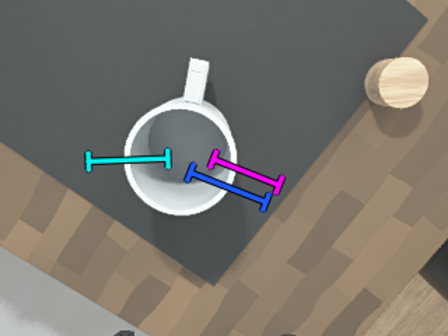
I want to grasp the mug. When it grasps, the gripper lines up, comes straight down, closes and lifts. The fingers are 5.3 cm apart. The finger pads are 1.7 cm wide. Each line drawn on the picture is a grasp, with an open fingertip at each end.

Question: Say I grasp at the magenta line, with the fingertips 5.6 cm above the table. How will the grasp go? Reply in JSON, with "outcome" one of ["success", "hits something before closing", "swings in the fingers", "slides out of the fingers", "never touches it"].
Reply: {"outcome": "success"}
